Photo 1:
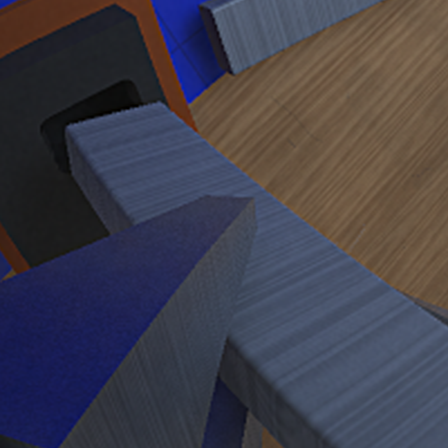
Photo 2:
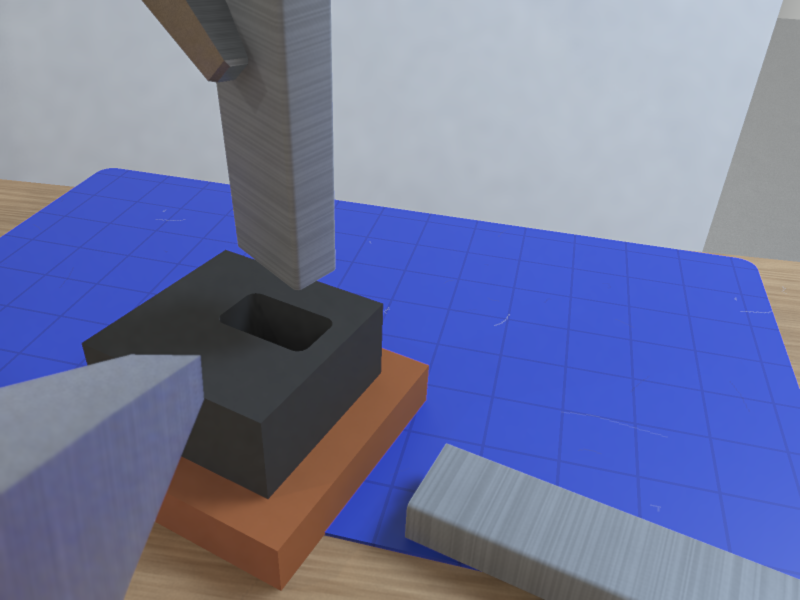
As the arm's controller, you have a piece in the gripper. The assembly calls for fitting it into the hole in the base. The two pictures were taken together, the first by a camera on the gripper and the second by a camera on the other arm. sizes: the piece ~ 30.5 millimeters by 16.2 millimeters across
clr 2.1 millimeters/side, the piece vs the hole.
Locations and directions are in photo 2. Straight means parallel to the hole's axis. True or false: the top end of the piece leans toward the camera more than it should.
True
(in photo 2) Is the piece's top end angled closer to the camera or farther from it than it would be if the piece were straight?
It's angled closer to the camera.
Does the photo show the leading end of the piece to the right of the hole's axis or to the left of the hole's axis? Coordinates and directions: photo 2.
right
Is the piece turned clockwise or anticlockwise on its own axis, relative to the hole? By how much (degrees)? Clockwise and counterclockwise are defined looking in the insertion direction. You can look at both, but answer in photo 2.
clockwise, 16°
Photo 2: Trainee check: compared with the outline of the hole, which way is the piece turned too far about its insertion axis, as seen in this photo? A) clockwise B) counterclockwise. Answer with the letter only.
A
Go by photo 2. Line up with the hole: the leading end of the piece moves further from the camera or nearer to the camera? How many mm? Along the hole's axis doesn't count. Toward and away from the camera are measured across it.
nearer, 0.7 mm
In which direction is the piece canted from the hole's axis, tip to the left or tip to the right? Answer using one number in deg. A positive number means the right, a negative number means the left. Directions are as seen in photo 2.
+1
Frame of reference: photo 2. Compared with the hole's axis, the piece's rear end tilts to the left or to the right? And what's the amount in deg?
left, 1°
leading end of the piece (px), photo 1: (117, 139)
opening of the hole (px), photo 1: (96, 127)
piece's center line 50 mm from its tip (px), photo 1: (201, 232)
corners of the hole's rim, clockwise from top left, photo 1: (36, 124), (131, 75), (154, 129), (63, 178)
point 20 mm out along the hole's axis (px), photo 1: (109, 149)
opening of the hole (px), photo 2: (275, 320)
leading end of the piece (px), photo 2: (286, 256)
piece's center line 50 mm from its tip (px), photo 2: (274, 109)
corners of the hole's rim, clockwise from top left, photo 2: (213, 320), (253, 290), (337, 321), (301, 354)
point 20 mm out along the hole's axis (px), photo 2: (272, 269)
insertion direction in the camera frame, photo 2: [-0.04, 0.83, 0.56]
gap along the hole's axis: 24.0 mm
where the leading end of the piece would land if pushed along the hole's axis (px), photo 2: (289, 318)
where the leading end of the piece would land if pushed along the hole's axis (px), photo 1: (100, 113)
